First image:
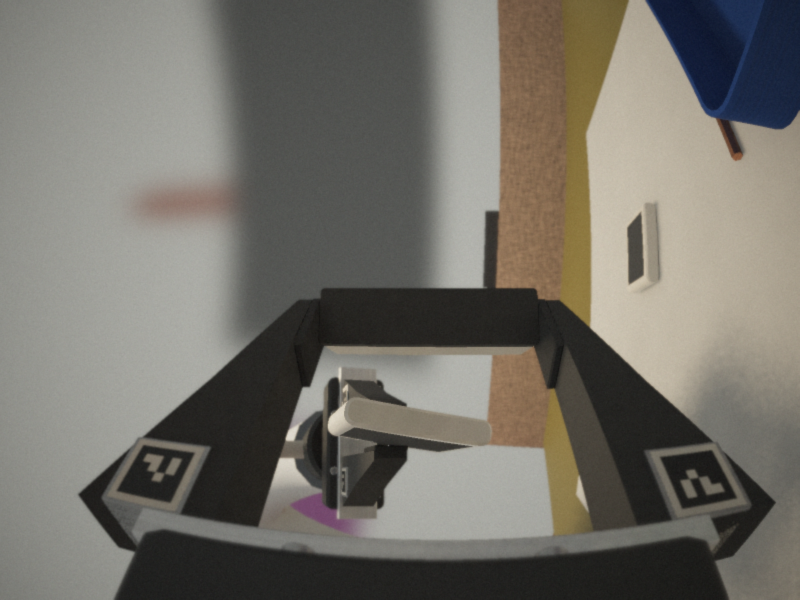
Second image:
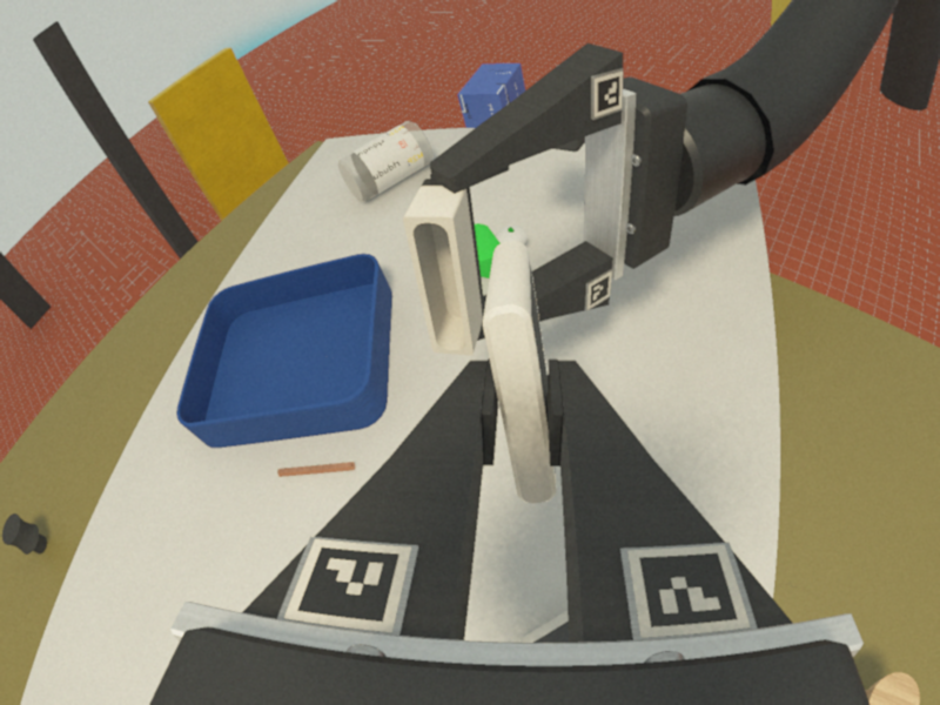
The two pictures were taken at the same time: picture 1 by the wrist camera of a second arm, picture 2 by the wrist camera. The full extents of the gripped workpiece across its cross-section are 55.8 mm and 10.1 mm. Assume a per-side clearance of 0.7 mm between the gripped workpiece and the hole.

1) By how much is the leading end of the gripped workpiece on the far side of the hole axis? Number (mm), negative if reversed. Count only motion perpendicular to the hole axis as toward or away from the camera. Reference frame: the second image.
-10.8
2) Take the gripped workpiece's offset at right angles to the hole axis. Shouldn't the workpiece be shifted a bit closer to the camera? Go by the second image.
No
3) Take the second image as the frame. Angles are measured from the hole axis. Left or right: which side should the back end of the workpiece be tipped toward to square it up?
Left
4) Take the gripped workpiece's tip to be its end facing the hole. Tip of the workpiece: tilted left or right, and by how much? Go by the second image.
Left by 2.4°
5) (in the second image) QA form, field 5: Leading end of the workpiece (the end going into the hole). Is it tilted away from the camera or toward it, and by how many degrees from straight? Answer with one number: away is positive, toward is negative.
20.8°
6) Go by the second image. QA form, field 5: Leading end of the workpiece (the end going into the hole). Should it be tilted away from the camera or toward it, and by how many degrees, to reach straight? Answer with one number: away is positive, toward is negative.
-20.8°
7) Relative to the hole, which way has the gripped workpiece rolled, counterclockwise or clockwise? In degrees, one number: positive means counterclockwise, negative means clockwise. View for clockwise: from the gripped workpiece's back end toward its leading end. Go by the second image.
+8.0
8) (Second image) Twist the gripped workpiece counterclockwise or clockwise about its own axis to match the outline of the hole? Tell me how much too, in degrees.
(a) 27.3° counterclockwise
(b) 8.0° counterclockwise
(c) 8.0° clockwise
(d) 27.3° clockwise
c
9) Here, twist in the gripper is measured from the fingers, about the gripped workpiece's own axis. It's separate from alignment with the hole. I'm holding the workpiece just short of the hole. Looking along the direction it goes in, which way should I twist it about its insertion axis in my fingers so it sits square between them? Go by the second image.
Clockwise
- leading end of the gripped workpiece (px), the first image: [422, 422]
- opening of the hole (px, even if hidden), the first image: [429, 330]
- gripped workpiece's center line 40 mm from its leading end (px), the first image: [393, 432]
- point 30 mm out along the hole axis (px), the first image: [429, 343]
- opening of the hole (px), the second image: [441, 292]
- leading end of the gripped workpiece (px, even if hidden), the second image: [524, 327]
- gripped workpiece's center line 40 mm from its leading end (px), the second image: [523, 399]
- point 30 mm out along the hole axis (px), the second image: [417, 357]
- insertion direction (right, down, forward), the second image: [0.21, -0.73, 0.65]
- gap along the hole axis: 15.8 mm
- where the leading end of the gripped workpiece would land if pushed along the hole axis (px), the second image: [530, 293]
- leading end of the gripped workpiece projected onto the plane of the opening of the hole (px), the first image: [421, 424]
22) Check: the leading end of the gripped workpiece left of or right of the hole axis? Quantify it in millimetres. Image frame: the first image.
left, 2.6 mm
